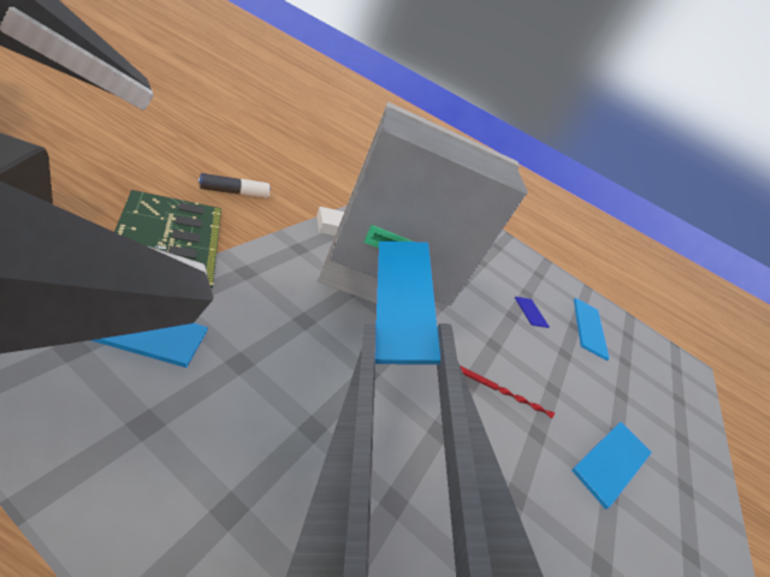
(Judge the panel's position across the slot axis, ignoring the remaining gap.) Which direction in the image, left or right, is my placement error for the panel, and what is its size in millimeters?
Right, 3.4 mm
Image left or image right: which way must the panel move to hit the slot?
Image left
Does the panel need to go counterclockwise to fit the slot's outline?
No
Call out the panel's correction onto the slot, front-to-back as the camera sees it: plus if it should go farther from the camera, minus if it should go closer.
+3.4 mm
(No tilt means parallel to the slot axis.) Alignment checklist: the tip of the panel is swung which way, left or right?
left
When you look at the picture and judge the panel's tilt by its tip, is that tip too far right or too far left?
The tip is too far left.
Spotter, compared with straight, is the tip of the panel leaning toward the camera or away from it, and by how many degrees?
Toward the camera, 6°
